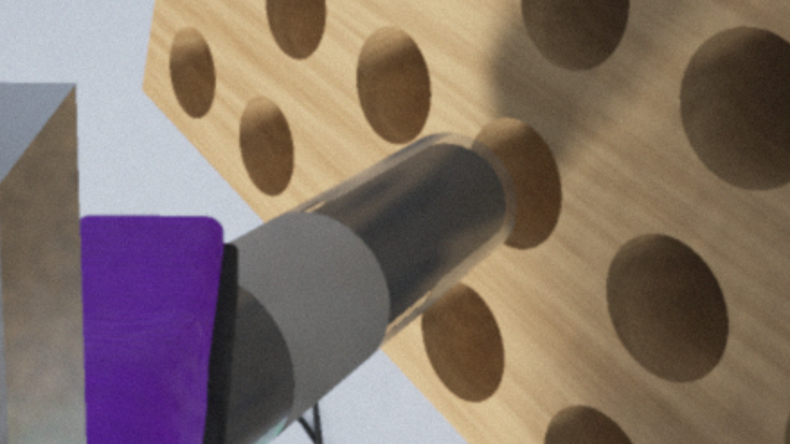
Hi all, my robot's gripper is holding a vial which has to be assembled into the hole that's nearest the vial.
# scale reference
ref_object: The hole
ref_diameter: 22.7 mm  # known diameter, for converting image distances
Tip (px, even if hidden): (454, 196)
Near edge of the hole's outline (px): (559, 173)
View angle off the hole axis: 47.5°
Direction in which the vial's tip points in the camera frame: [0.50, -0.20, 0.84]
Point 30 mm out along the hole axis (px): (372, 213)
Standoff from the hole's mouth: 13 mm
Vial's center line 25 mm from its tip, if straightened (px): (331, 222)
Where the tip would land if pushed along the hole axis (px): (512, 183)
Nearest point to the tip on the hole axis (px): (454, 196)
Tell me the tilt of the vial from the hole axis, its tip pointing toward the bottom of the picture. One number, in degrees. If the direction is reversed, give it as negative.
-9.8
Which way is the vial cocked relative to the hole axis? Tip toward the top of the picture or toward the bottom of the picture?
Up
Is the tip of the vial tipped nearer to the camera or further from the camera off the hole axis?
Further
